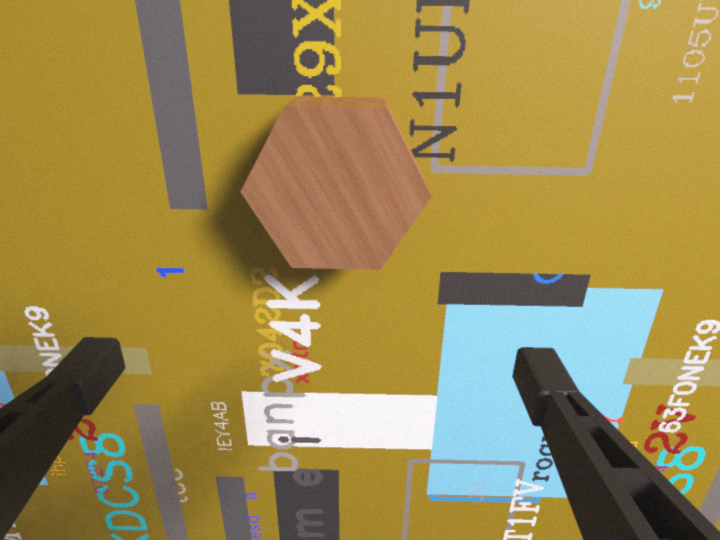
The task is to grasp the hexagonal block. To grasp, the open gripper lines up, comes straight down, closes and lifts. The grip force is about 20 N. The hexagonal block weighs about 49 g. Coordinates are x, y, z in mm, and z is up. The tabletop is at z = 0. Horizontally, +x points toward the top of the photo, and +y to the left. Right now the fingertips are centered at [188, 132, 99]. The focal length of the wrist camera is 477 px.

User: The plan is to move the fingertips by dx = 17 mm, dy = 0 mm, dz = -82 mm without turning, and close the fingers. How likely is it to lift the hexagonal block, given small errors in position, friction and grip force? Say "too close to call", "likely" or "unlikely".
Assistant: likely

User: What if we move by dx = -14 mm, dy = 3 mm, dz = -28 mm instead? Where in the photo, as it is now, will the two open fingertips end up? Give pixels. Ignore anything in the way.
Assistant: [167, 335] and [470, 342]

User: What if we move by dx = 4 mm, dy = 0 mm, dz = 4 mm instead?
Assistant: [111, 348] and [521, 358]
